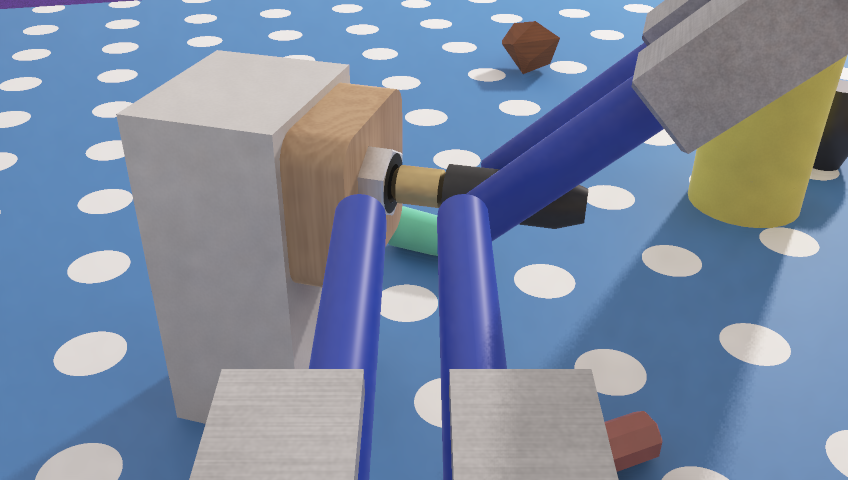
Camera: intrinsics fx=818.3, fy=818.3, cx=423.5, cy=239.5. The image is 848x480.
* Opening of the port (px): (393, 183)
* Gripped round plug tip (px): (394, 183)
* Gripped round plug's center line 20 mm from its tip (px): (469, 192)
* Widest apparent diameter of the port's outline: 39 px
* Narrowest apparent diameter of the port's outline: 11 px
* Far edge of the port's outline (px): (398, 184)
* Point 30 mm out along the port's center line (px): (506, 199)
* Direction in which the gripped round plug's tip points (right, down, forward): [-0.97, -0.13, 0.19]
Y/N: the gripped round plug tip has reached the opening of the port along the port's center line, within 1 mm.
Yes
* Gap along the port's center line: 0.3 mm
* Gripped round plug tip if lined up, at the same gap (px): (394, 183)
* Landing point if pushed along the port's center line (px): (393, 183)
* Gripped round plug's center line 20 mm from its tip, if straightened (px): (469, 194)
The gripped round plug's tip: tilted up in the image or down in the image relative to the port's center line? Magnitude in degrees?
1° down
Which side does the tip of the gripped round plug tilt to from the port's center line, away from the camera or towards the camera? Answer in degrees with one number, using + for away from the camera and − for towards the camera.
-3
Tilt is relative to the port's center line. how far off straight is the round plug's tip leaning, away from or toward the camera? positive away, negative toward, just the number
-3°
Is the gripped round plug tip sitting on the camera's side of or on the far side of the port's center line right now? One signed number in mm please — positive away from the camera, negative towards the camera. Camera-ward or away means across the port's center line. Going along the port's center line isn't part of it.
0.0
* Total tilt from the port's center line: 3°
